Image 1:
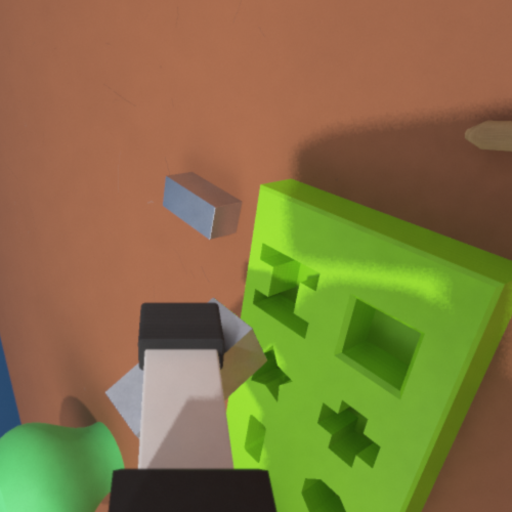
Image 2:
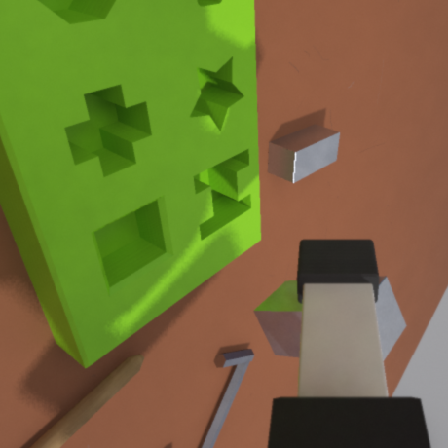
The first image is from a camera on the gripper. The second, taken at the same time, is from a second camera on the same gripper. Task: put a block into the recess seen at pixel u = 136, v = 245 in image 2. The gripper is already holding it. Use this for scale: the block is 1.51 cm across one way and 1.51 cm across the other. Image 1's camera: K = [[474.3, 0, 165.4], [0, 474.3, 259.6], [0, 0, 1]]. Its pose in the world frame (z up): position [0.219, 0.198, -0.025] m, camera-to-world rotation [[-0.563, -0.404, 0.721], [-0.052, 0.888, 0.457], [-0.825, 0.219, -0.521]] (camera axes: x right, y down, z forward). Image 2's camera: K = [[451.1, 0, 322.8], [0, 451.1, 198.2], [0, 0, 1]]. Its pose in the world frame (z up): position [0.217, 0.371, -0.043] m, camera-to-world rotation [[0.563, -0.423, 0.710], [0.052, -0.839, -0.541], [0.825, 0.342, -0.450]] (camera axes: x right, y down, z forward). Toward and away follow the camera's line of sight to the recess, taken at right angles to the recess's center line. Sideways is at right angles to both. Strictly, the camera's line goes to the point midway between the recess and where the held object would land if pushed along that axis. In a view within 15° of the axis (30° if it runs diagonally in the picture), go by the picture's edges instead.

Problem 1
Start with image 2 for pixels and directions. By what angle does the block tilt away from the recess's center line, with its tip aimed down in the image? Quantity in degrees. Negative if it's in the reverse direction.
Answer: +19

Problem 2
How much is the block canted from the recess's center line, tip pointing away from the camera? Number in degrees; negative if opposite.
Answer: +25

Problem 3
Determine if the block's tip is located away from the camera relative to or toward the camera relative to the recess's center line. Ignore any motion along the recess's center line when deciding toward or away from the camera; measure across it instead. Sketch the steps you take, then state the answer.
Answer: Image 2: tip at [280, 317], recess at [136, 245]
Image 1: tip at [240, 328], recess at [374, 345]
Let g be the gap along the axis, d the offset away from image 2's camera, and s the offset downward in image 2
s ≈ -3.3 mm
In image 2 it looks 44.8 mm out along the axis: 0.72 g + 0.7 d + 0.01 s = 44.8
In image 1 it looks -18.8 mm across the axis (down is positive): -0.93 d + 0.36 s = -18.8
Solving: g = 43.9 mm, d = 18.9 mm
Answer: away
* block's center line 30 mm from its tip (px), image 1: [152, 408]
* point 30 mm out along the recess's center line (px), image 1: [307, 380]
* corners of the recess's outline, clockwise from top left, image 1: [353, 299], [418, 335], [397, 392], [338, 354]
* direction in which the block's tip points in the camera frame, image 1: [0.75, -0.63, 0.19]
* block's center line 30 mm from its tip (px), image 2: [363, 318]
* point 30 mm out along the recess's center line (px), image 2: [207, 288]
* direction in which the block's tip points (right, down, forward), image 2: [-0.75, 0.15, 0.64]
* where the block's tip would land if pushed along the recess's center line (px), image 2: [178, 256]
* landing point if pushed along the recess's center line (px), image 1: [347, 286]
